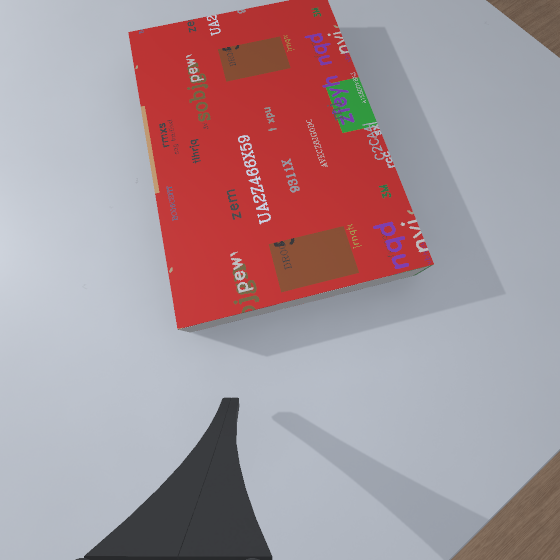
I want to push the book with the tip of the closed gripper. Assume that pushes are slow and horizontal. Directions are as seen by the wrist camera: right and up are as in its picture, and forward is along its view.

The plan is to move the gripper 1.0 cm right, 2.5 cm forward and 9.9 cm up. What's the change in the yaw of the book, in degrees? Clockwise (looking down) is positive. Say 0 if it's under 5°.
0

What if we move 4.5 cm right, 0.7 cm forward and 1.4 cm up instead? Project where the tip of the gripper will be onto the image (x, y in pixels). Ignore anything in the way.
(328, 365)
